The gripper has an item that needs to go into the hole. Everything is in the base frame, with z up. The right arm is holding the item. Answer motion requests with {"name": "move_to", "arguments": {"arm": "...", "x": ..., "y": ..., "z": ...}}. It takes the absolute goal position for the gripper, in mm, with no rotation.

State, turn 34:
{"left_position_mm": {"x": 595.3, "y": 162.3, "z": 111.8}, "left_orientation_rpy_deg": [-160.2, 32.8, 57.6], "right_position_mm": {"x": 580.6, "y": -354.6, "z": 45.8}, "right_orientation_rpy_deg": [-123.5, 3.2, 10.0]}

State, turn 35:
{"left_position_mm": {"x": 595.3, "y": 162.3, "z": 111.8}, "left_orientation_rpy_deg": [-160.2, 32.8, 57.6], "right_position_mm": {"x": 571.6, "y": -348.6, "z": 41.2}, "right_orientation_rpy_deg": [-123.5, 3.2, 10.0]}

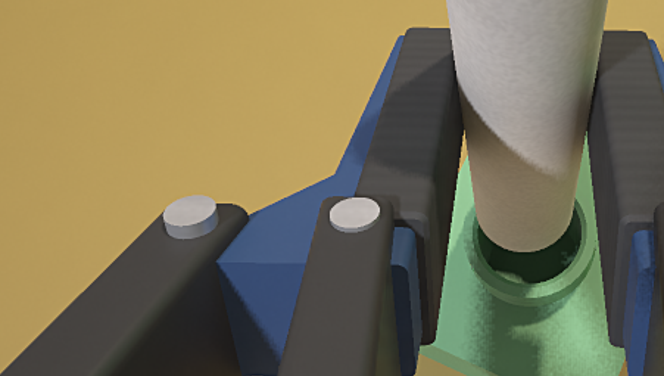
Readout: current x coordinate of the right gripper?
571.6

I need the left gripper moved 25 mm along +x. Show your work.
Now at {"x": 595.3, "y": 162.3, "z": 111.8}
Move by {"x": 25.0, "y": 0.0, "z": 0.0}
x: 595.3 + 25.0 = 620.3
y: 162.3 + 0.0 = 162.3
z: 111.8 + 0.0 = 111.8
Final answer: {"name": "move_to", "arguments": {"arm": "left", "x": 620.3, "y": 162.3, "z": 111.8}}
